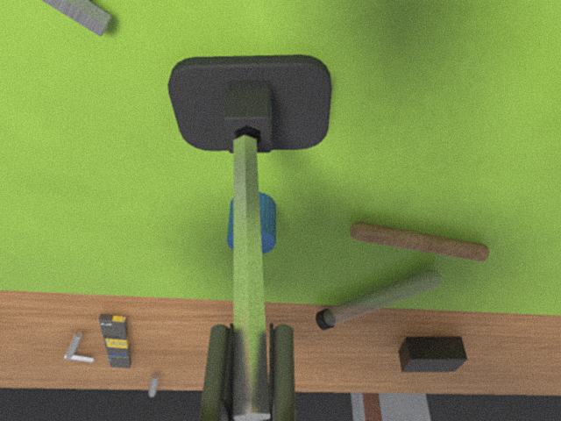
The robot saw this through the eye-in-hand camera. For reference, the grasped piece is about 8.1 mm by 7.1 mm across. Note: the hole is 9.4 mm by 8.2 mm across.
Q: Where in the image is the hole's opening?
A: [248, 136]

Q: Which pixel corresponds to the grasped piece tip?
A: [245, 144]

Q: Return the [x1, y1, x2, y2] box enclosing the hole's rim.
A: [235, 126, 260, 146]

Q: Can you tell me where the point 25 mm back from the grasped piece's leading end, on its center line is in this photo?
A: [246, 207]

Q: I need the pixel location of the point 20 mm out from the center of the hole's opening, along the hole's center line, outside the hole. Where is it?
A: [244, 183]

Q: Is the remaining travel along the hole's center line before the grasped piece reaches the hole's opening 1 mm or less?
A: No

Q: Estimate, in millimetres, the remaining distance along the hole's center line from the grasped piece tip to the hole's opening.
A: 6 mm

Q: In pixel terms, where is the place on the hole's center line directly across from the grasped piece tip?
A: [247, 149]

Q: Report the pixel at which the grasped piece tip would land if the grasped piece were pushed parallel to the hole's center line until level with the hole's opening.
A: [246, 131]

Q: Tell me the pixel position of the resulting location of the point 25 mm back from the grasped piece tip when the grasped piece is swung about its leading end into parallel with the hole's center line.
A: [240, 207]

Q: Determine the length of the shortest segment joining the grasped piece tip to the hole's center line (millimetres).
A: 2
